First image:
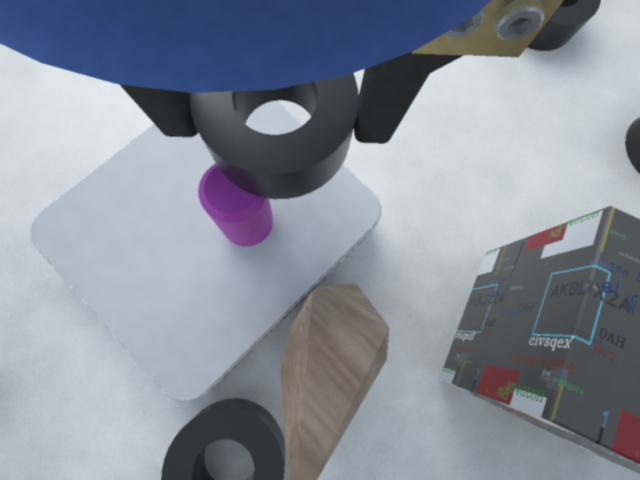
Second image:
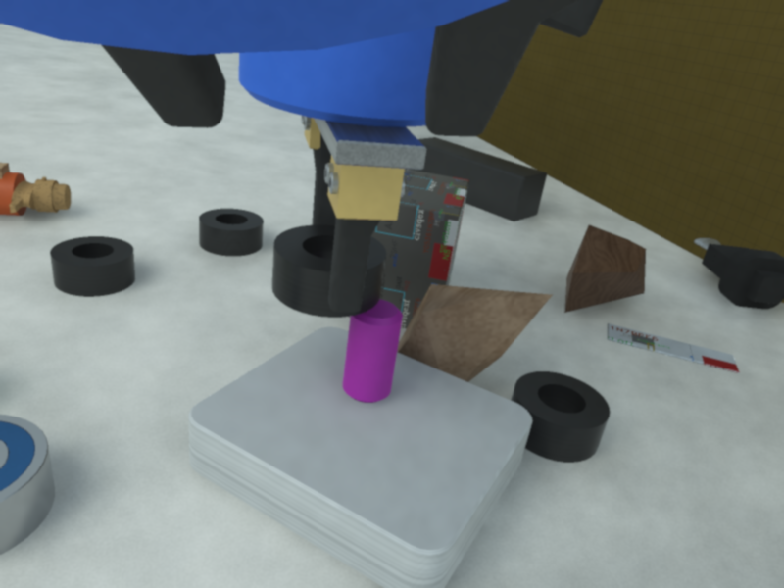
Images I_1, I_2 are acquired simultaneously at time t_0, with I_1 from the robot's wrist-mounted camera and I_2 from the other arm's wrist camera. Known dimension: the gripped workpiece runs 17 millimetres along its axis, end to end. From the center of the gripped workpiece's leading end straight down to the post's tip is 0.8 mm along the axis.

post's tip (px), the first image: (231, 187)
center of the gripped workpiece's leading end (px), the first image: (280, 132)
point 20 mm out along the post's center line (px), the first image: (216, 154)
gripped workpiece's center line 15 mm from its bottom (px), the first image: (275, 100)
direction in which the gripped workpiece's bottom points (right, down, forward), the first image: [-0.03, 0.22, 0.97]
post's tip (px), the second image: (377, 308)
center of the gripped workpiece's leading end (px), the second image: (326, 289)
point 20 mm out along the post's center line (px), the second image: (384, 256)
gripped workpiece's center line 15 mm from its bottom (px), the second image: (330, 252)
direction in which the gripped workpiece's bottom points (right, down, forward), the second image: [-0.13, 0.87, 0.47]
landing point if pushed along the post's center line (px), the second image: (326, 291)
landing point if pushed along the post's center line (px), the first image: (280, 133)
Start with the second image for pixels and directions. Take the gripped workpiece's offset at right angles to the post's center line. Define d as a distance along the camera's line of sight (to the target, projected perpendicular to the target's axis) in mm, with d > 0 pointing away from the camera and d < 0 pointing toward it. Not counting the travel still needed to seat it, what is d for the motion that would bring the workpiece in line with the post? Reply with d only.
-8
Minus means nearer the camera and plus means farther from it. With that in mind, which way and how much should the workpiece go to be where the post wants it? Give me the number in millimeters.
-8 mm
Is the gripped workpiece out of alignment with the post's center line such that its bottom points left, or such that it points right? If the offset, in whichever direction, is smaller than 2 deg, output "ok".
ok
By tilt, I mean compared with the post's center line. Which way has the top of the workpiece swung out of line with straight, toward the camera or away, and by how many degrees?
Toward the camera, 2°
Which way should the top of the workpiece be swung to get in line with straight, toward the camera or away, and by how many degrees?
Away from the camera, 2°
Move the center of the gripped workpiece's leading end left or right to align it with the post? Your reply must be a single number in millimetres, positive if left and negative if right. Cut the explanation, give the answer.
-19
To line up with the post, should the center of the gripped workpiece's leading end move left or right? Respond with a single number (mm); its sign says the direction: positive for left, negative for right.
-19
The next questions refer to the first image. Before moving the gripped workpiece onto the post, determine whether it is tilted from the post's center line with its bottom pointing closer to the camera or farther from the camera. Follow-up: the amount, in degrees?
closer, 1 deg
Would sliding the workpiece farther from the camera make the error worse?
Yes
